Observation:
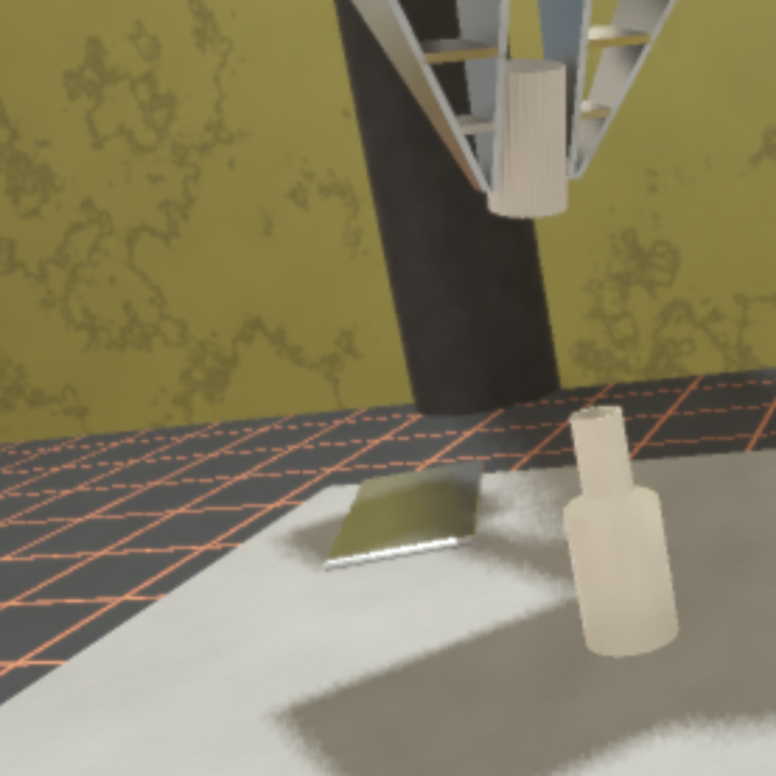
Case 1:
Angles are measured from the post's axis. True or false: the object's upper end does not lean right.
false
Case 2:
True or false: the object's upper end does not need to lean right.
true
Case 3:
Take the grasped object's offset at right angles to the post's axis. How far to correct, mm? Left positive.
-6.9 mm
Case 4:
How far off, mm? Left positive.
6.9 mm
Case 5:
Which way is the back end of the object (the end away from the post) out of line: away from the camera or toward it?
Toward it
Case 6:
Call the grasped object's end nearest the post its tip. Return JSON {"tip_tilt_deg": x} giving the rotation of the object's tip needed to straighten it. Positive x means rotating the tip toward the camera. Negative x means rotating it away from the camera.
{"tip_tilt_deg": 13}
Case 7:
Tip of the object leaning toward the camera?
No
